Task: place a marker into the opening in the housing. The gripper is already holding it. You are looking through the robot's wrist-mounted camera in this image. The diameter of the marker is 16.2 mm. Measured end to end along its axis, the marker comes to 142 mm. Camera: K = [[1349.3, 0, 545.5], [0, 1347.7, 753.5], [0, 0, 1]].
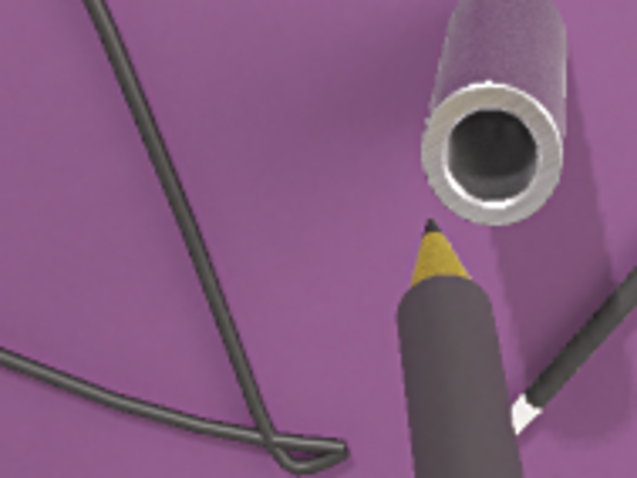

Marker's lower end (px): (430, 222)
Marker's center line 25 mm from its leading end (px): (443, 305)
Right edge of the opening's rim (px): (537, 168)
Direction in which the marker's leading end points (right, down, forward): [-0.13, -0.79, 0.59]
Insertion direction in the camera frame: [0.03, -0.72, 0.70]
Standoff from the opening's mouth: 13.5 mm
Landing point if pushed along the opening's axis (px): (437, 190)
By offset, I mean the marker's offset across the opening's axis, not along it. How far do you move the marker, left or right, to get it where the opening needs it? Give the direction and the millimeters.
8.9 mm right
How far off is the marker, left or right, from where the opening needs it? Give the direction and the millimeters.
8.9 mm left
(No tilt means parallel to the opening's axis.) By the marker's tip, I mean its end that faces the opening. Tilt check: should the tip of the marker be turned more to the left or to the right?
right
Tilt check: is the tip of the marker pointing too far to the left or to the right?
left
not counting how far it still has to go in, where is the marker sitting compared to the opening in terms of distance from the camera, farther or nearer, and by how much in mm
farther, 7.9 mm
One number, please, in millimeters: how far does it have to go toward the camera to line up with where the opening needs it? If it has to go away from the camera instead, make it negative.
+7.9 mm
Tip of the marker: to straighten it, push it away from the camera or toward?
Away
